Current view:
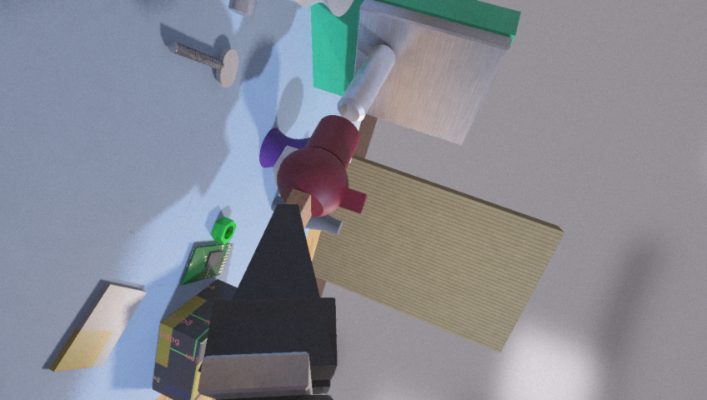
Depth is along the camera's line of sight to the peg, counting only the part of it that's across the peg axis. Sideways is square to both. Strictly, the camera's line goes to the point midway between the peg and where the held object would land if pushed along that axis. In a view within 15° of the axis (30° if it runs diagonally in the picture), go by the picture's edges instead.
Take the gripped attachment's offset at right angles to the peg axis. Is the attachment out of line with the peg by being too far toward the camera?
No
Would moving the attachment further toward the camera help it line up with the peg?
Yes
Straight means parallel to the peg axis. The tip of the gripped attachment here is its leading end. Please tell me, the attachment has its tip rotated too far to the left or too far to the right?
Too far to the left.
